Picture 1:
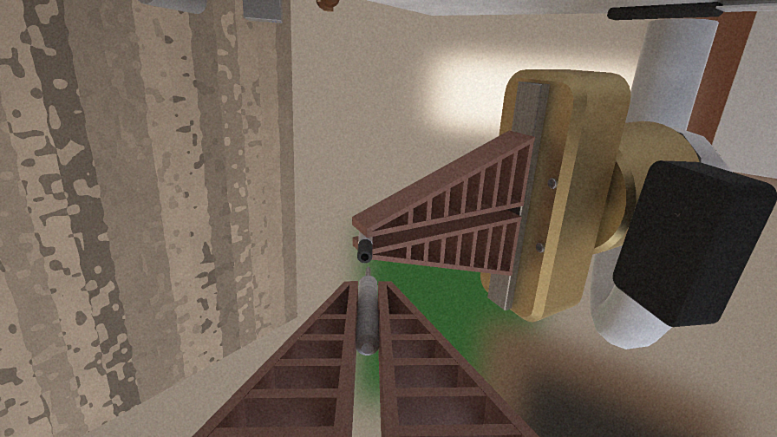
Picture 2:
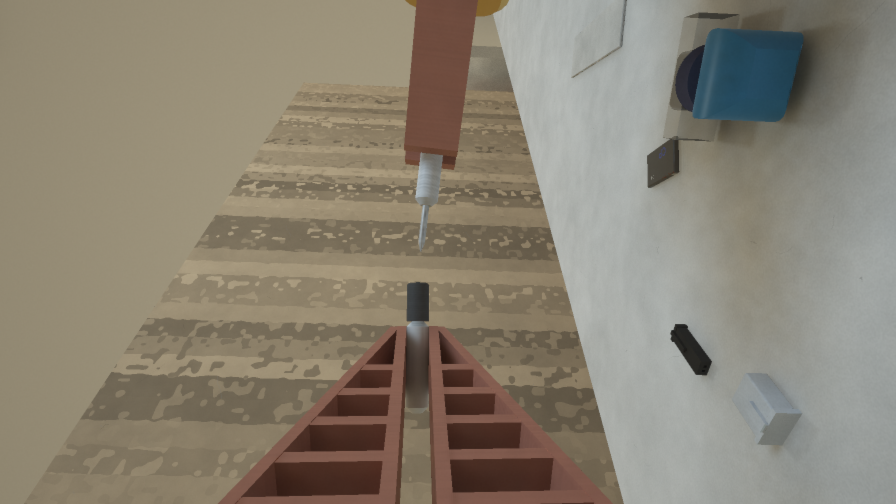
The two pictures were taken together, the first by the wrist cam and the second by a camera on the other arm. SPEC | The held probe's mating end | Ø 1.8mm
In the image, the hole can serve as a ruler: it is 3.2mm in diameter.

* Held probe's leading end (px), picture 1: (368, 266)
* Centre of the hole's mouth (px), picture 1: (364, 257)
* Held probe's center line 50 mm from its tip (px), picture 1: (367, 347)
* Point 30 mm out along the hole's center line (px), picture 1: (362, 302)
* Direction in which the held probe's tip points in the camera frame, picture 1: [-0.04, -0.29, 0.96]
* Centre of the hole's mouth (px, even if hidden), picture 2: (418, 283)
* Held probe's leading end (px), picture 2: (420, 251)
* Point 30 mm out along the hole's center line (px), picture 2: (419, 175)
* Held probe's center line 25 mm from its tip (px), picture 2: (430, 162)
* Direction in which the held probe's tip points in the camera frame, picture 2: [-0.10, 0.98, -0.19]
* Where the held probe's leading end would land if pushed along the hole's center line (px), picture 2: (420, 282)
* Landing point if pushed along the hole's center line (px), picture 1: (368, 255)
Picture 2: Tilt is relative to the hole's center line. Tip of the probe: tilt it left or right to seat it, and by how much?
Right by 6°
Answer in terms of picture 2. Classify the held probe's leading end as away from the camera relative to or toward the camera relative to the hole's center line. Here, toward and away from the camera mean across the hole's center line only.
Toward
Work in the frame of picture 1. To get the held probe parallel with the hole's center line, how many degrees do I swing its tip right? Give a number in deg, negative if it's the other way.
0
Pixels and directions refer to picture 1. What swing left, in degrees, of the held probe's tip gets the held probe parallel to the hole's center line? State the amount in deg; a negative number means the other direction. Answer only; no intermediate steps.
0
